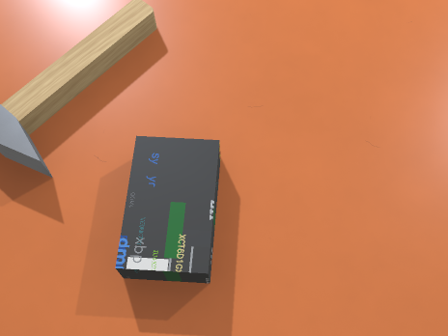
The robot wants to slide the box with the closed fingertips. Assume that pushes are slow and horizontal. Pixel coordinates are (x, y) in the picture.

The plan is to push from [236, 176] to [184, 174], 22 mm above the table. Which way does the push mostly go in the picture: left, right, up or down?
left

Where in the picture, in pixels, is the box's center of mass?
[172, 208]

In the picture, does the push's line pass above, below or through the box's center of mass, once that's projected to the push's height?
Above it

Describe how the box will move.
It slides, and turns counterclockwise by about 20° (seen from above).
